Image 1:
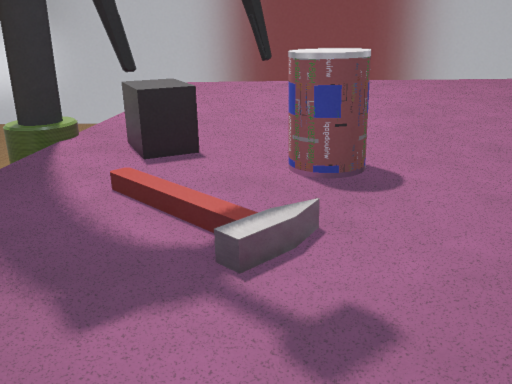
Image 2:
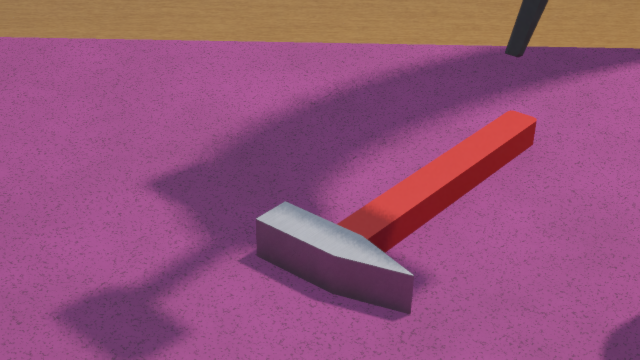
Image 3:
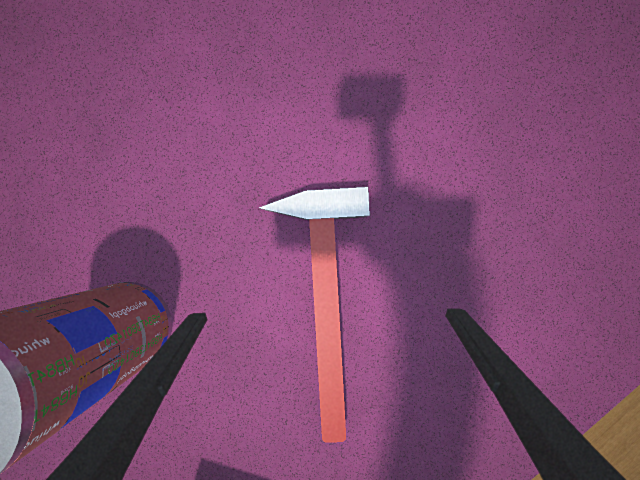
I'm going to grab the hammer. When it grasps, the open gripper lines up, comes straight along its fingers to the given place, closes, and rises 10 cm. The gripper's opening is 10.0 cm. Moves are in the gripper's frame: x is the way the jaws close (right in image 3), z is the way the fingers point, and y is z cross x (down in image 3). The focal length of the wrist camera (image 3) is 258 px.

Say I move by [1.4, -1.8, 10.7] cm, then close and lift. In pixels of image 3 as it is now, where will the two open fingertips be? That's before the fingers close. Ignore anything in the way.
[276, 198] and [408, 194]

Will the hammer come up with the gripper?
No
